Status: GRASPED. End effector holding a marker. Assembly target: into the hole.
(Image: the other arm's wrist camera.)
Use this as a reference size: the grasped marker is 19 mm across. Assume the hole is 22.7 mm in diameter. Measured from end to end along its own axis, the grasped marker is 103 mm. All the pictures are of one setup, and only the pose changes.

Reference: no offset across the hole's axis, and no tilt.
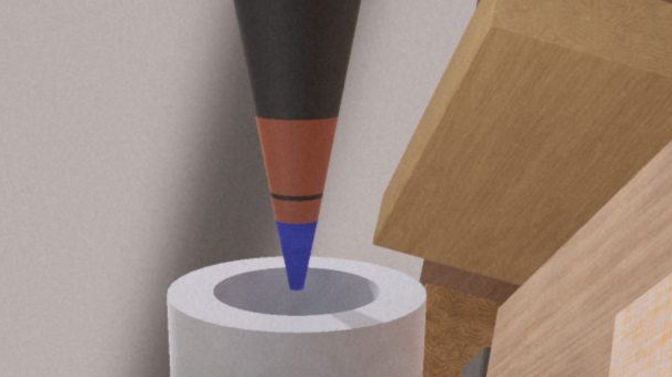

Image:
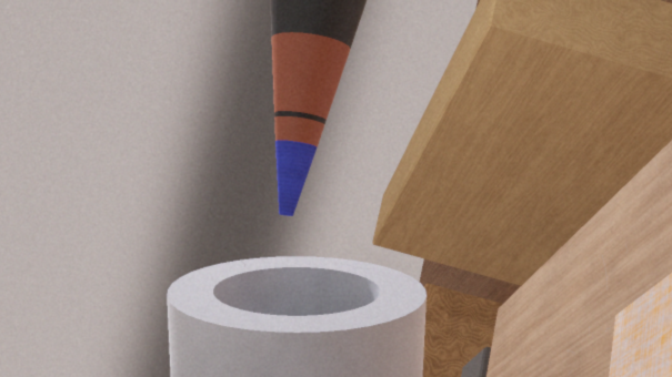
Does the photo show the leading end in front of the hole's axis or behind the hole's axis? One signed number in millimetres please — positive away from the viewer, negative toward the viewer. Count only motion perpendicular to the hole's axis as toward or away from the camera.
2.7
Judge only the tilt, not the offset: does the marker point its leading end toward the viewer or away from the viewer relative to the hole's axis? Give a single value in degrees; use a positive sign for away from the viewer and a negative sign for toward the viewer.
-16
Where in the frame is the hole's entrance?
(296, 289)

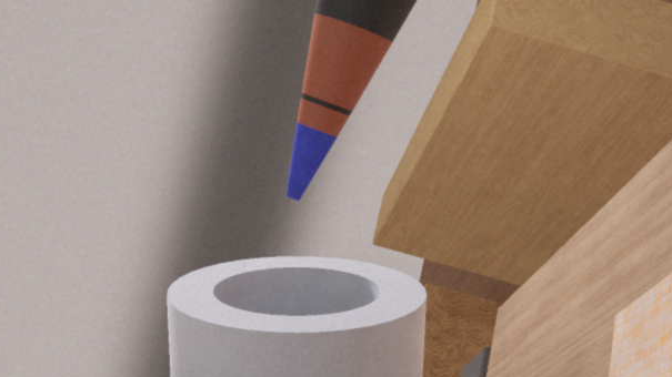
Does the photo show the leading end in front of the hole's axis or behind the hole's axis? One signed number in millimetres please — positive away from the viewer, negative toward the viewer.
2.6
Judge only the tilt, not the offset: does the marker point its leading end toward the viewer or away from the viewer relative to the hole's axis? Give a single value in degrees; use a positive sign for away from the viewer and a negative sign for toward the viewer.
-4
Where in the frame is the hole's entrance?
(296, 289)

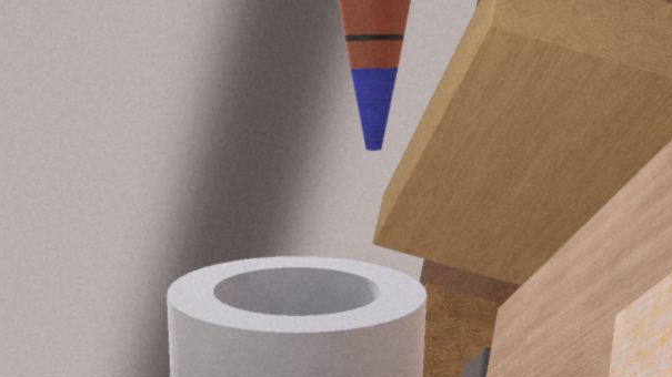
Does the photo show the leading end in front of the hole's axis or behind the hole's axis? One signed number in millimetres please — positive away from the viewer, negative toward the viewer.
-6.7
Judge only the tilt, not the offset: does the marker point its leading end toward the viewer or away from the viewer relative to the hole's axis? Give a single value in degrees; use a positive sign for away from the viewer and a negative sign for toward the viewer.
-3
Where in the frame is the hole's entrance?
(296, 289)

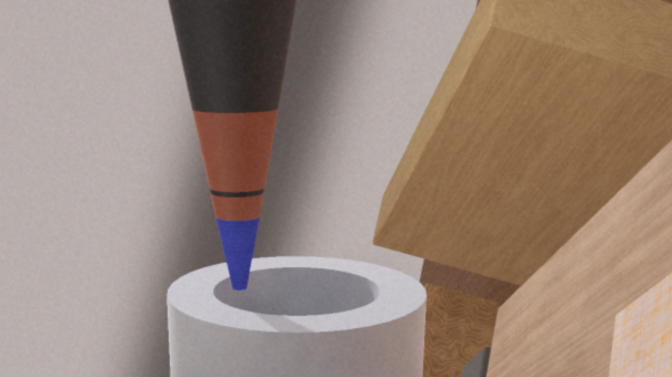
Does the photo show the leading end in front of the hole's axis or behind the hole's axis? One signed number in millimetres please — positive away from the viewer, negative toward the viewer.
-3.8
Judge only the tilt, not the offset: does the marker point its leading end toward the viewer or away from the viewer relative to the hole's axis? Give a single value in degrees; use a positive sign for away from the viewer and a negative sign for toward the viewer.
0
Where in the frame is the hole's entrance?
(296, 289)

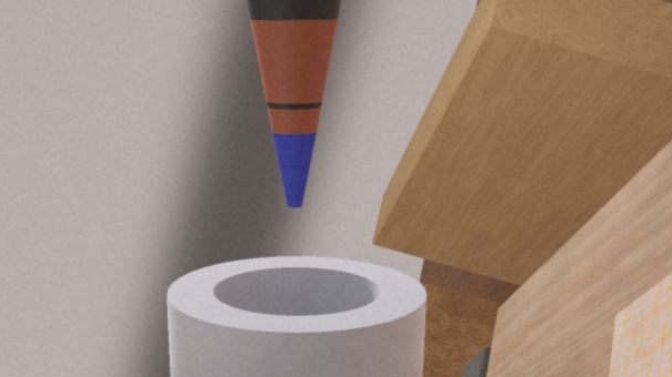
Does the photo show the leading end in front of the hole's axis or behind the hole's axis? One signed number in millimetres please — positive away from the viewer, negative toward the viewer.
-1.7
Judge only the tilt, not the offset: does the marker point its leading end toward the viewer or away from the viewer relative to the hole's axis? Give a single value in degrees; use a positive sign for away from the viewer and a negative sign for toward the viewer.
0
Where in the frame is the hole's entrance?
(296, 289)

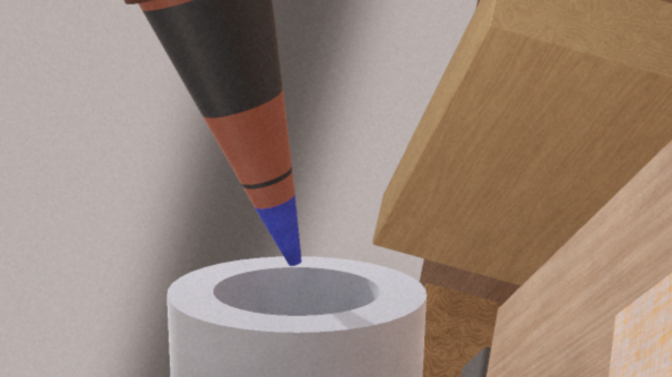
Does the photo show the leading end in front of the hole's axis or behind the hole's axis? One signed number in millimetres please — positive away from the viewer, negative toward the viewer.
1.3
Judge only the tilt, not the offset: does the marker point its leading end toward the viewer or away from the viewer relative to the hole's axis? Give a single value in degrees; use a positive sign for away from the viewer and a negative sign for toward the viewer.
9
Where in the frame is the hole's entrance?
(296, 289)

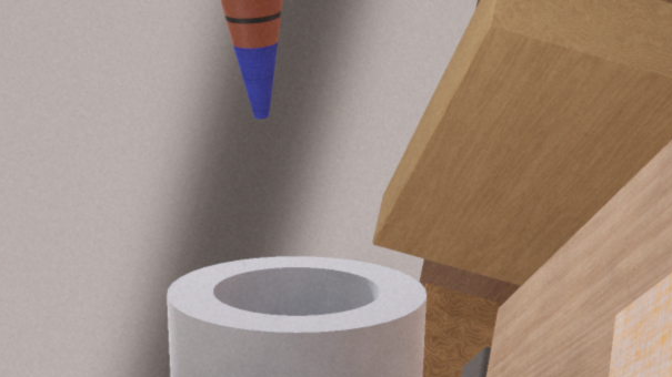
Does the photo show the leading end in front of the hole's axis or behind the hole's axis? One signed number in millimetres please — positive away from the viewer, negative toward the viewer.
2.3
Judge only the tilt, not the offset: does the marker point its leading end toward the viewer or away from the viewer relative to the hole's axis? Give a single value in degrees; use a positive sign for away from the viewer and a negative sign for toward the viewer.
12
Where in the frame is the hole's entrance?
(296, 289)
